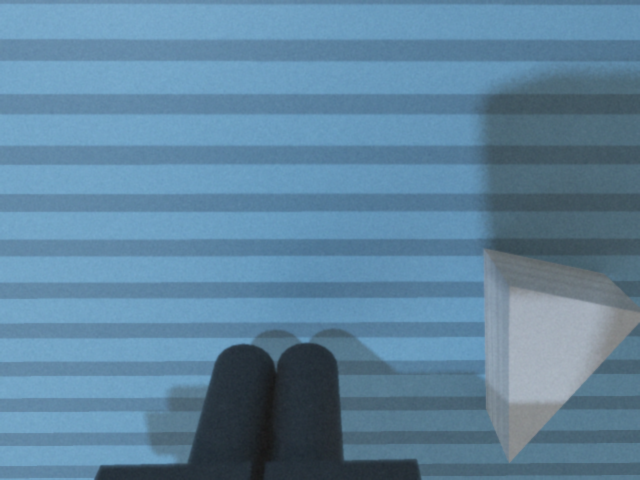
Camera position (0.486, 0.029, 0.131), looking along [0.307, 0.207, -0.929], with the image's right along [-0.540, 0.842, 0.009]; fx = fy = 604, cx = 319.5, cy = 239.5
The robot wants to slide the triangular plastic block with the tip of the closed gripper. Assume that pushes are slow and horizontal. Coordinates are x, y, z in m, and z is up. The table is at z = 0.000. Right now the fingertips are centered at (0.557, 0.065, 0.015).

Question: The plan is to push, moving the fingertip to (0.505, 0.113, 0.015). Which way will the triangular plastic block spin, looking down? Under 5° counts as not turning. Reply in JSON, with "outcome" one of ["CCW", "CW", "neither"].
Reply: {"outcome": "CW"}
